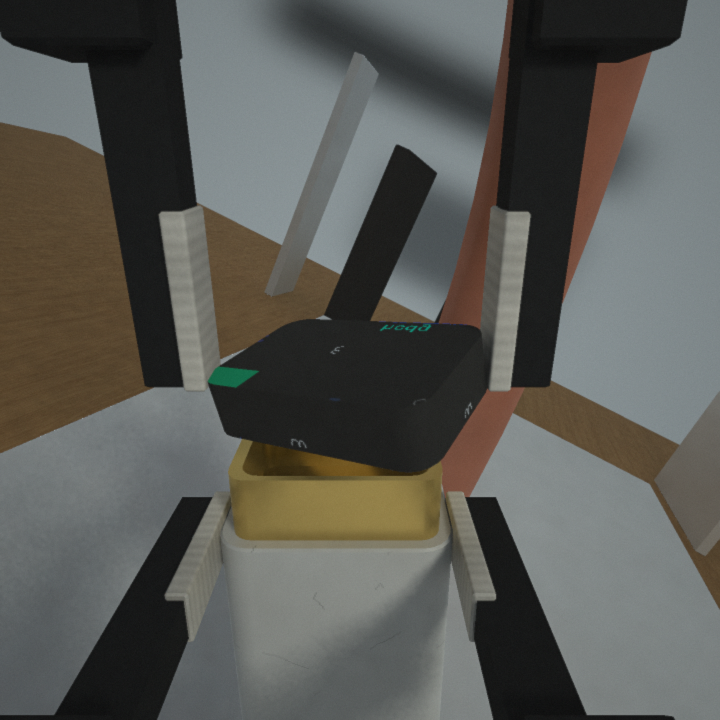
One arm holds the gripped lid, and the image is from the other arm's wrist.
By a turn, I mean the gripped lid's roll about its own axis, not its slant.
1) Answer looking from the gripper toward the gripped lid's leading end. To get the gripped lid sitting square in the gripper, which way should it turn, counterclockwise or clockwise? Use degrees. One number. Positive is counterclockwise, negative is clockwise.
30
